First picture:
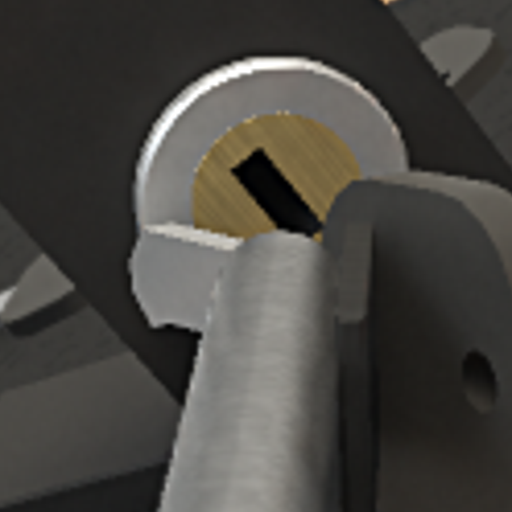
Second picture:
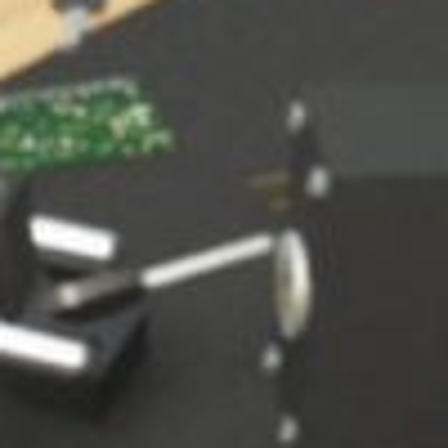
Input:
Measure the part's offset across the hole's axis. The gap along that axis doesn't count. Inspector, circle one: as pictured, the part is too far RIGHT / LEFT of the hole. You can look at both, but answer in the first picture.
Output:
Left
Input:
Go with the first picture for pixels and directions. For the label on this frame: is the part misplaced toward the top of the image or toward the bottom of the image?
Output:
Bottom
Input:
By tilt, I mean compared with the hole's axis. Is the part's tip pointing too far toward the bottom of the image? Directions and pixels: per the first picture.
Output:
Yes
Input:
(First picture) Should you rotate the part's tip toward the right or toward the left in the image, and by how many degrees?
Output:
Toward the right, 17.0°
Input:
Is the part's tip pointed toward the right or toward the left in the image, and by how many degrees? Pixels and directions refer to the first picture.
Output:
Toward the left, 17.0°
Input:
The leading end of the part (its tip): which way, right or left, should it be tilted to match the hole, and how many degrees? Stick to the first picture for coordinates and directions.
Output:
Right, 17.0°
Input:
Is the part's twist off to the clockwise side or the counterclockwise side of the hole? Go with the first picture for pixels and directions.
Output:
clockwise
